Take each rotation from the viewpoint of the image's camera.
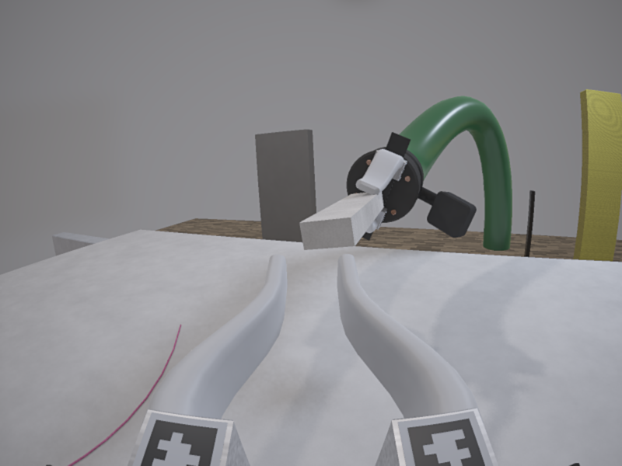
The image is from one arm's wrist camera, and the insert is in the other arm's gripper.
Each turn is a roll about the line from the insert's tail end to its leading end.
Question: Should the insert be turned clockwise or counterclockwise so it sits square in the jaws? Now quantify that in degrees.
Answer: Clockwise, 30 degrees
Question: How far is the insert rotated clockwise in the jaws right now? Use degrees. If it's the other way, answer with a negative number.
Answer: -30
